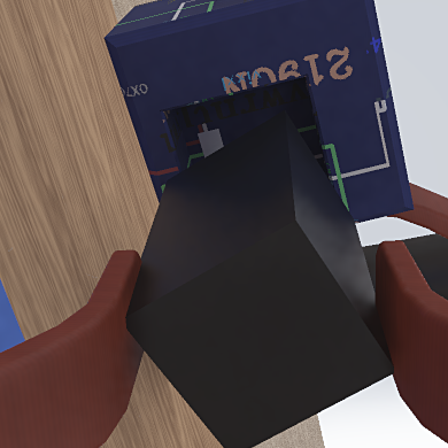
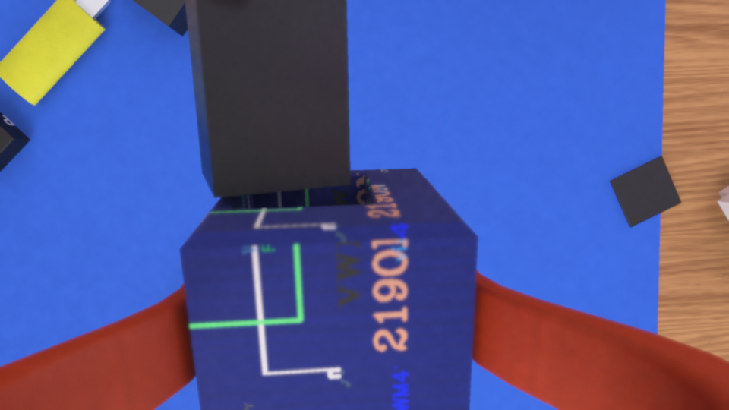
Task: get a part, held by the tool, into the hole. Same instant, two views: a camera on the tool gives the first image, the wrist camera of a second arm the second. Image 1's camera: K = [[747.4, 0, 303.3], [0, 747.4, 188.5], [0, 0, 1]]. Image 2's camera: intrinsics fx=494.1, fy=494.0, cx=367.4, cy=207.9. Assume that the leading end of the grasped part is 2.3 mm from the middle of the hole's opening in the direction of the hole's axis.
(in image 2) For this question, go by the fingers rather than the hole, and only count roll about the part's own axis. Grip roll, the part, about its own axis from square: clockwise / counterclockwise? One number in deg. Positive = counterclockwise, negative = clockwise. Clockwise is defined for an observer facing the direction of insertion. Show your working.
Across its tip, its midline runs from (207,184) to (330,173)
Square in the fingers, that would run from (213,177) to (331,179)
So it's rolled about 31° counterclockwise
Answer: 31

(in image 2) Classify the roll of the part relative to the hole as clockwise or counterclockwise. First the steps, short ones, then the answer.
Across its tip, its midline runs from (207,184) to (330,173)
Matched to the hole, that would run from (208,180) to (333,176)
So it's rolled about 18° counterclockwise
Answer: counterclockwise

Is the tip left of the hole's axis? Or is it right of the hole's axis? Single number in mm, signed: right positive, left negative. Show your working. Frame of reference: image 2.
Tip at (271,178), hole at (306,189)
Gap along the axis ≈ 2.3 mm
Pushed straight in, it lands at (272,190)
Its miss has a component of 33.7 px left
Scale that way ≈ 5.18 px/mm
Offset = 33.7 / 5.18 = 6.5 mm
Answer: -6.5

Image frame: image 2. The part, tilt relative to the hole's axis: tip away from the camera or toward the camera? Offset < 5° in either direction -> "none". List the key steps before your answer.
Tip at (271,178)
30 mm back along its center line: (261,13)
If it were straight, that would be at (259,12)
The difference has a component of 0.4 px away from the camera
At about 0.63 px/mm, that's 0.4 / 0.63 = 0.6 mm
Its back end leans asin(0.6 / 30) = 1° that way, so its tip points toward the camera
Answer: none

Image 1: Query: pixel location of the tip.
(262,200)

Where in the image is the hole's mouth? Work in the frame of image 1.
(252,161)

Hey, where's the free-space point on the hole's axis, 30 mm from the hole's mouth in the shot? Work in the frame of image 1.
(254,234)

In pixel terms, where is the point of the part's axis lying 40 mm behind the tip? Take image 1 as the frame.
(261,321)

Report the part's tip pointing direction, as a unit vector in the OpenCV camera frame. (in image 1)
[-0.05, -0.36, 0.93]

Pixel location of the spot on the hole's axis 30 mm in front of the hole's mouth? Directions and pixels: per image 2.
(297,26)

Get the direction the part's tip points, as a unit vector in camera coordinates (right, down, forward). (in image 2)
[0.01, 0.97, 0.26]

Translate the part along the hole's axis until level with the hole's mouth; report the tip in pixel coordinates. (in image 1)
(262,195)

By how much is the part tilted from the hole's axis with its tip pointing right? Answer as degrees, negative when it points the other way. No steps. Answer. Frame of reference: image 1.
1

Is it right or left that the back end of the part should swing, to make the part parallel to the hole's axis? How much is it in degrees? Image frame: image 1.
right, 1°
